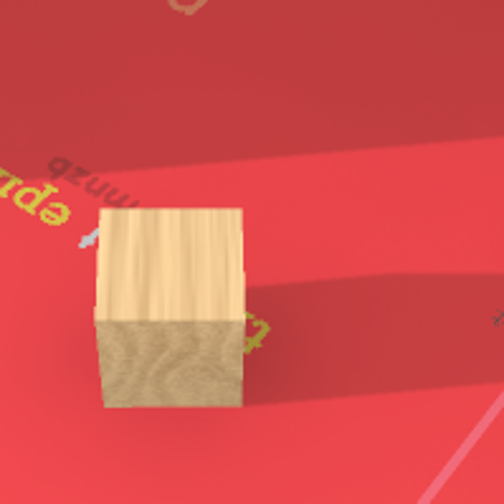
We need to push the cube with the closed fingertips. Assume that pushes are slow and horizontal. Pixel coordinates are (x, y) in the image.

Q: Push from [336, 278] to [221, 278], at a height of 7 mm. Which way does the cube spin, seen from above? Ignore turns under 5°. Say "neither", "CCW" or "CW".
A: CCW

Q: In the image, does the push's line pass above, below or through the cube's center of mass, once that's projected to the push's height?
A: Above it

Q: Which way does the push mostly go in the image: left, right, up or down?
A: left
